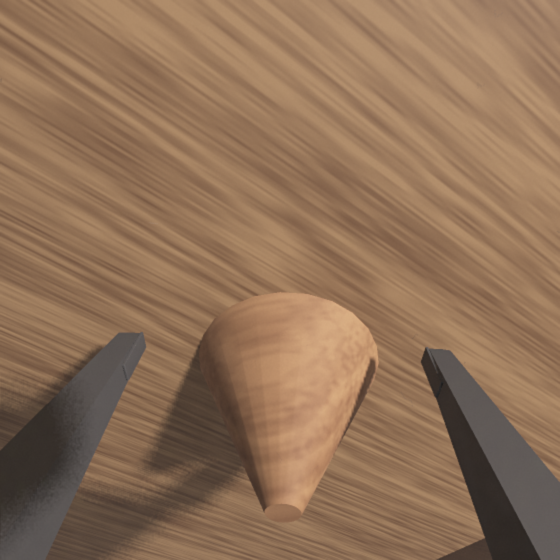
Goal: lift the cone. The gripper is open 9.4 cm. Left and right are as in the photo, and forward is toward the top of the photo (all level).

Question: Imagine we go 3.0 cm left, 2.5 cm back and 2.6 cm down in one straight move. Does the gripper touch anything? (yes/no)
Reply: yes
